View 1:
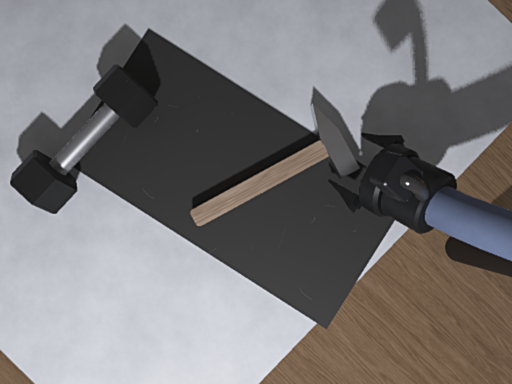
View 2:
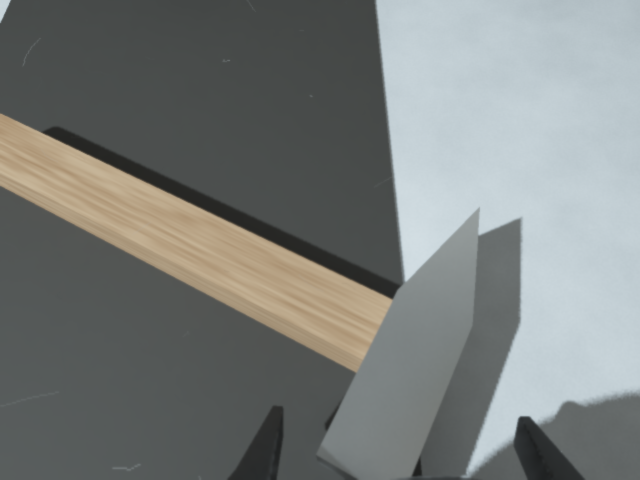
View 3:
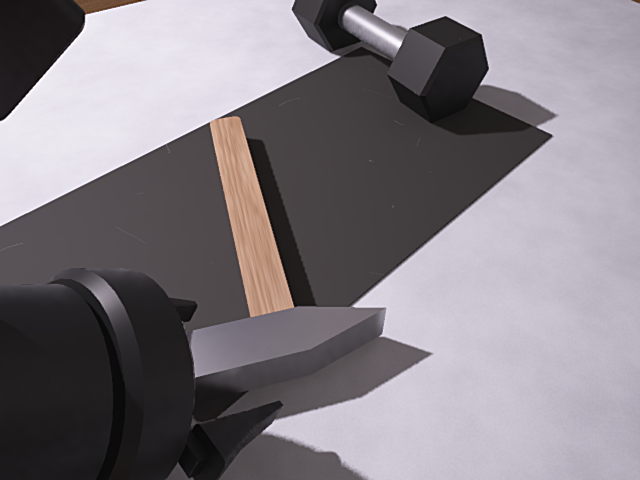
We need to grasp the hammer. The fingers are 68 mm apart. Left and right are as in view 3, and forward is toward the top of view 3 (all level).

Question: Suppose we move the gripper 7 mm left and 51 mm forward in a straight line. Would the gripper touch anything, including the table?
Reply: Yes.
